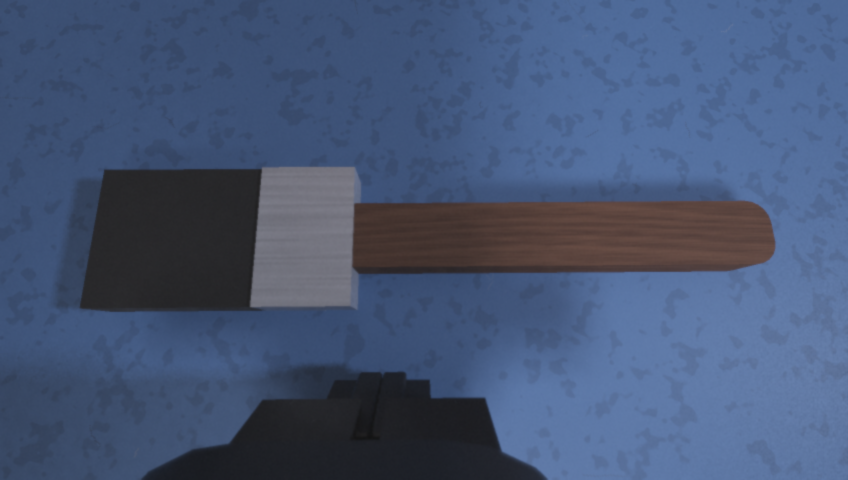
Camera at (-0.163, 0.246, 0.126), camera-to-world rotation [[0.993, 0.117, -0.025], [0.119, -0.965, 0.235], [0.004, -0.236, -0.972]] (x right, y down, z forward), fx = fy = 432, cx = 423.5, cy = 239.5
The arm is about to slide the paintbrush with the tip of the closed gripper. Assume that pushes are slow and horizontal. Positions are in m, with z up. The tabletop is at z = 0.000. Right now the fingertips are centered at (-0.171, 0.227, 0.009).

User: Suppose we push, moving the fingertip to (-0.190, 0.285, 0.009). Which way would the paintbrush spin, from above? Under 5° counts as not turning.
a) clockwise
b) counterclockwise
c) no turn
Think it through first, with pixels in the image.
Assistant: The push goes from (383, 415) to (345, 194).
In the image, it goes mostly up.
The center of mass is at (376, 239).
The push's line passes left of the center of mass.
Pushing up, left of the center of mass, turns it clockwise.
Answer: a
